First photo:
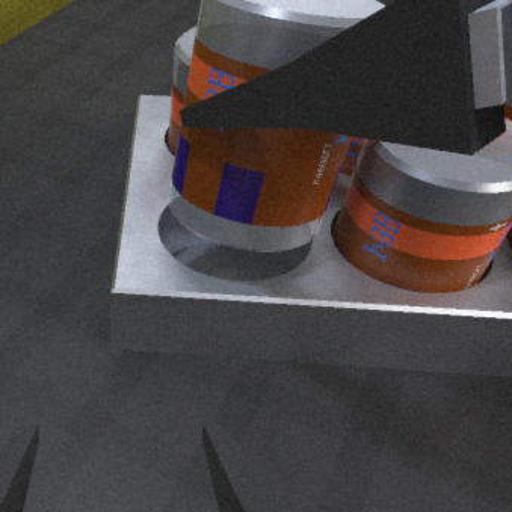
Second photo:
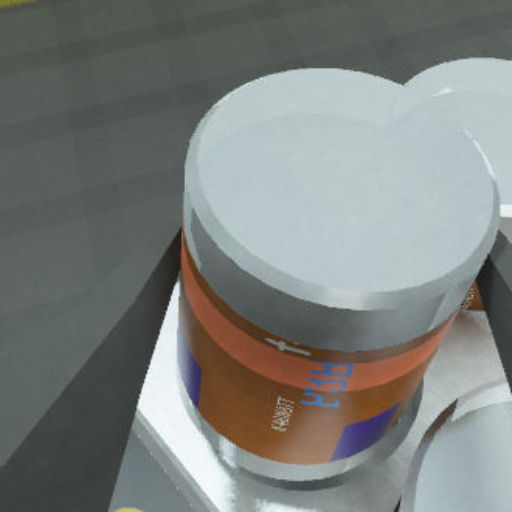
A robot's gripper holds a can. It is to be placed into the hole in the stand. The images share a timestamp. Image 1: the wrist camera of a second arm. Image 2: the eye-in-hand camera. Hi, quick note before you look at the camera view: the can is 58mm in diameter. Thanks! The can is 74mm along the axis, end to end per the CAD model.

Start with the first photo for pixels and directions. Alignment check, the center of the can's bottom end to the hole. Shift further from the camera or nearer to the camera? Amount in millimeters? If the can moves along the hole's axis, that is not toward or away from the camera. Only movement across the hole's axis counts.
5 mm further

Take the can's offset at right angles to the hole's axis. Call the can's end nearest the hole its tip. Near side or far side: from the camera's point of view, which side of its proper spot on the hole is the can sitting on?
Near side

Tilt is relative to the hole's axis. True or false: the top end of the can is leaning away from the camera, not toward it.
True

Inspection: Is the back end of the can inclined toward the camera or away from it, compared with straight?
The back end is inclined 9.1° away from the camera.

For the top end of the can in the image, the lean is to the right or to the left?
right

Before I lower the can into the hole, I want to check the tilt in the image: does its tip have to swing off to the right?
Yes

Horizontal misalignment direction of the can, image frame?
right

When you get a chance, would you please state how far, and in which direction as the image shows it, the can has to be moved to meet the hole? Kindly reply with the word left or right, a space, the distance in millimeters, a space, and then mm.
left 2 mm
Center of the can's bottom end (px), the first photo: (241, 214)
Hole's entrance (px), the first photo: (234, 229)
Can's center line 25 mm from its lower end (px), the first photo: (258, 151)
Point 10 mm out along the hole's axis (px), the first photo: (238, 208)
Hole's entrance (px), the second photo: (306, 368)
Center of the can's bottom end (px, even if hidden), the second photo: (293, 364)
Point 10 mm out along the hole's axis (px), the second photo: (306, 350)
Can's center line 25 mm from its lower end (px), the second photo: (308, 310)
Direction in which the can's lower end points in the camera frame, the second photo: [-0.16, 0.70, 0.69]
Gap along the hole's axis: 11 mm
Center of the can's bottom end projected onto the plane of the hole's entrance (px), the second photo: (295, 383)
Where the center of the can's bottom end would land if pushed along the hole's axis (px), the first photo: (237, 237)
